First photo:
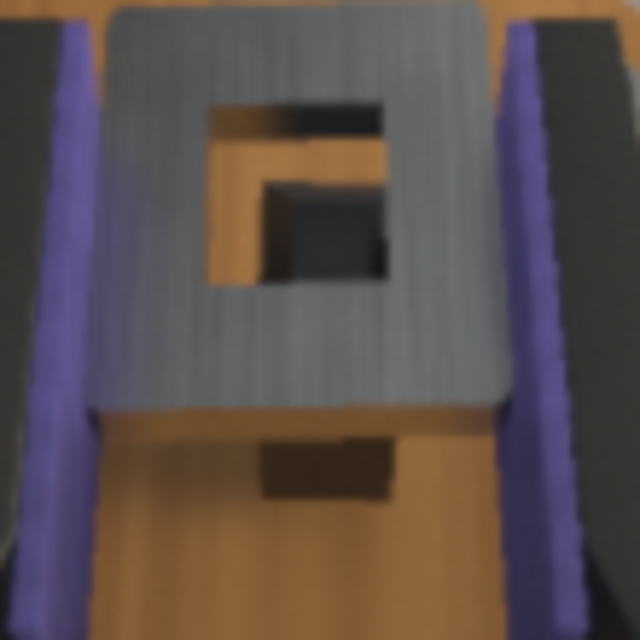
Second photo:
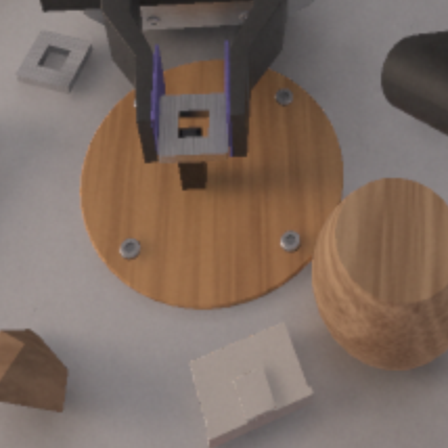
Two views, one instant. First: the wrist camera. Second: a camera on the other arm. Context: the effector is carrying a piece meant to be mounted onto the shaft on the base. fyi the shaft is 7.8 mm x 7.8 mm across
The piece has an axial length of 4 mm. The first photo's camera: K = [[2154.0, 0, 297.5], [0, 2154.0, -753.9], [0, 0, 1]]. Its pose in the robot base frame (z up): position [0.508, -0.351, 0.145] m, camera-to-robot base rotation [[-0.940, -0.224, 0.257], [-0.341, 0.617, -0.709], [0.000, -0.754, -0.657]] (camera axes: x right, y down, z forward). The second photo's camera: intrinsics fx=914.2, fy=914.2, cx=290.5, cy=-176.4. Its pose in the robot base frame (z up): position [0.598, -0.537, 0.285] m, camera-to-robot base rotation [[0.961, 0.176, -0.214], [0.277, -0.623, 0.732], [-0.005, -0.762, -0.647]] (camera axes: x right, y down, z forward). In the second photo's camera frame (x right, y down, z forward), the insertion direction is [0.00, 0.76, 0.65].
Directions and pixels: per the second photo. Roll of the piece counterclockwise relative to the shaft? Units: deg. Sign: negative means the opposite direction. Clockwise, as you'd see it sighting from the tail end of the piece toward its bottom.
1
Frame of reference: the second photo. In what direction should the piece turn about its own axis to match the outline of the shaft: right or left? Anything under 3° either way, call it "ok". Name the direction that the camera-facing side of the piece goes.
ok
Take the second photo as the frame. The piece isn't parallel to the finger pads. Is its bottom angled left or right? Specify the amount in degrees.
Hard to tell from this view: somewhere between 25° left and 10° right. I'd look again from closer, or from another side.
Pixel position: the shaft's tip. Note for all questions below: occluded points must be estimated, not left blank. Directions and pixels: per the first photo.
(331, 238)
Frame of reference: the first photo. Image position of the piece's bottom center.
(299, 227)
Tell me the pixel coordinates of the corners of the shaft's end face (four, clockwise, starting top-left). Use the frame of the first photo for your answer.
(294, 199), (370, 201), (370, 278), (292, 276)
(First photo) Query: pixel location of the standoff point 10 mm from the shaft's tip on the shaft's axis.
(333, 147)
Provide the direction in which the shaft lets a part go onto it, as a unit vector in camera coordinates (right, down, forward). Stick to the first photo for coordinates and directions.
[0.00, 0.75, 0.66]
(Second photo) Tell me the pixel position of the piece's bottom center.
(193, 131)
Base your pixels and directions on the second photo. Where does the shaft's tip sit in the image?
(188, 135)
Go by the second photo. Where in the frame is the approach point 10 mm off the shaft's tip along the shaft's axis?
(186, 117)
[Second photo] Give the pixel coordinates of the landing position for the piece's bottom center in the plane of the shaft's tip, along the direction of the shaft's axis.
(194, 134)
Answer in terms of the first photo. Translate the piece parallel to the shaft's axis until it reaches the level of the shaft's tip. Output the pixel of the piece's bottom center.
(299, 241)
